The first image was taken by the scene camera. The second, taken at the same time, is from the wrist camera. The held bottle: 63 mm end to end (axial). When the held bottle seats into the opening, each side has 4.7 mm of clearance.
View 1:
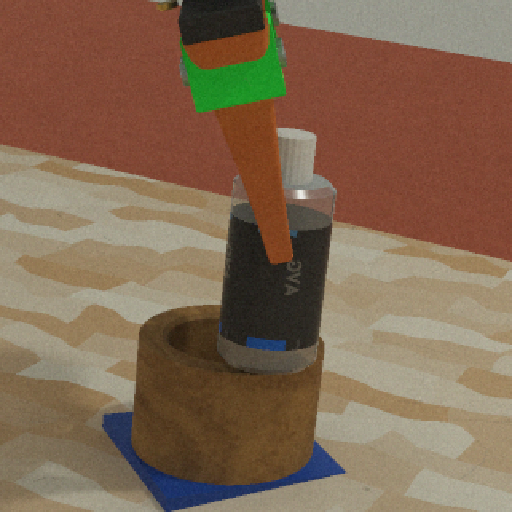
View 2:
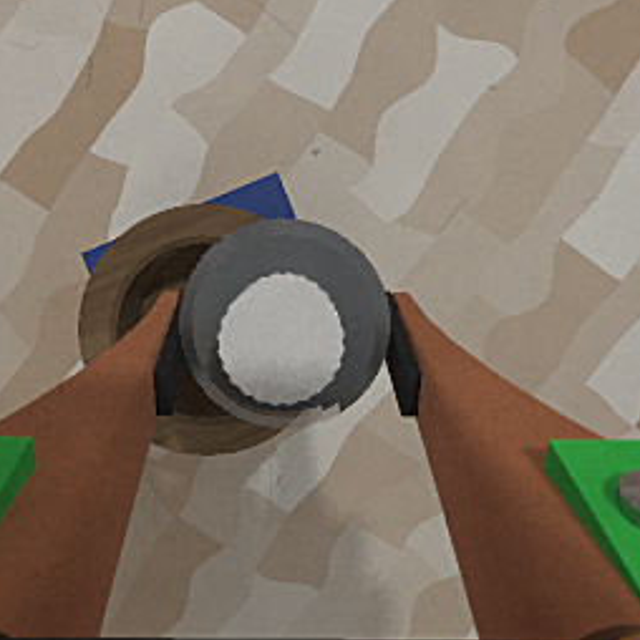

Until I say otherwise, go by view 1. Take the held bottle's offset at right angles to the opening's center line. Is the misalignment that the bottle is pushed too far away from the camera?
No
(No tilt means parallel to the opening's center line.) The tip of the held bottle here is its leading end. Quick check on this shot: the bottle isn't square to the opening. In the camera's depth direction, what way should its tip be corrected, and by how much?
Away from the camera, 1.7°
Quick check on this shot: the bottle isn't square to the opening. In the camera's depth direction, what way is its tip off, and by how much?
Toward the camera, 1.7°
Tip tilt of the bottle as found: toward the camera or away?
As found, the tip is tilted 1.7° toward the camera.
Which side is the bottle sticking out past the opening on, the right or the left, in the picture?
right
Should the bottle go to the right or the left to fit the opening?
It should go to the left.
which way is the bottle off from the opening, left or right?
right
